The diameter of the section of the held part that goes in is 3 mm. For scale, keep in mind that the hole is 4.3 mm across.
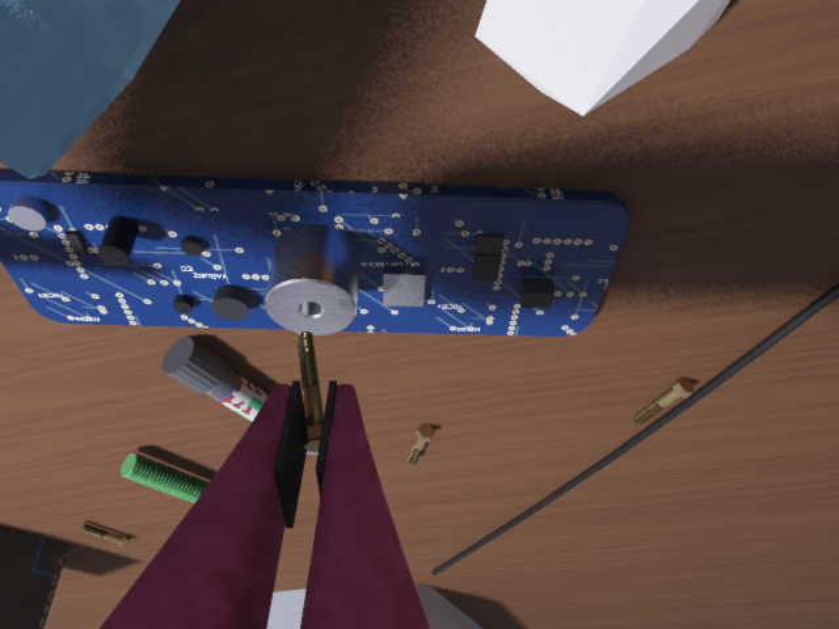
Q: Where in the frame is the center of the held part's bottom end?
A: (304, 335)
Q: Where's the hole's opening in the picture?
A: (310, 309)
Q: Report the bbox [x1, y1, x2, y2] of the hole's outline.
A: [299, 302, 322, 316]
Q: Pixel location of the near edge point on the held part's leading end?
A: (305, 330)
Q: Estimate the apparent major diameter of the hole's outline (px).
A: 23 px
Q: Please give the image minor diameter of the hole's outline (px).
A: 14 px
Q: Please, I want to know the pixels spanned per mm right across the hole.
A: 5.4
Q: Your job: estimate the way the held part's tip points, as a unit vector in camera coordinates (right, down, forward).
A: [-0.20, -0.82, 0.53]
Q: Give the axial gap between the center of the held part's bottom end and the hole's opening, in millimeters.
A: 8.5 mm
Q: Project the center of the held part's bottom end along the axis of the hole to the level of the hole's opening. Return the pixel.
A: (309, 297)
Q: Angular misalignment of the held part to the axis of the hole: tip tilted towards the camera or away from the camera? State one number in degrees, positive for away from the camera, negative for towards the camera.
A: -1.5
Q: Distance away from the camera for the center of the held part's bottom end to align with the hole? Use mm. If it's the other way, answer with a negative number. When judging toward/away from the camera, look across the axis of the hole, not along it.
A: +3.7
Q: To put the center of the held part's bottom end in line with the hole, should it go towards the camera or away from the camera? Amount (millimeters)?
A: Away, 3.7 mm
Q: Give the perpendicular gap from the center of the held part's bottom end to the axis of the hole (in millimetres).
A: 3.7 mm
